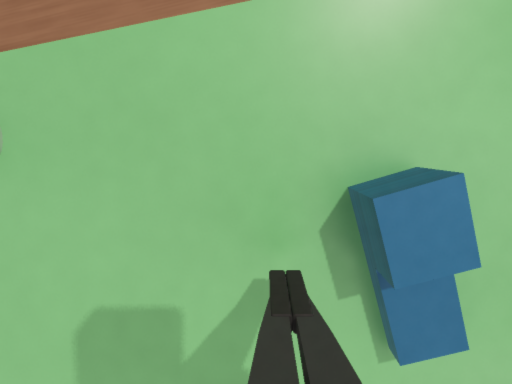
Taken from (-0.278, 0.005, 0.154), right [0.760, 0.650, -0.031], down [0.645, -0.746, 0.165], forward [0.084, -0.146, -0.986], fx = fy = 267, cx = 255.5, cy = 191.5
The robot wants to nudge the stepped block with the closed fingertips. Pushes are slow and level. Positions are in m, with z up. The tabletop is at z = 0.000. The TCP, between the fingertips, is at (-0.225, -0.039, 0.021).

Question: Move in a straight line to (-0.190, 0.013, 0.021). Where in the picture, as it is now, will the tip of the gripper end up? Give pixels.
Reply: (404, 248)

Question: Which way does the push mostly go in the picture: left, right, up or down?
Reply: right

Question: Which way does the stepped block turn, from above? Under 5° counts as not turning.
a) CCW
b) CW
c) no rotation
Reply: b
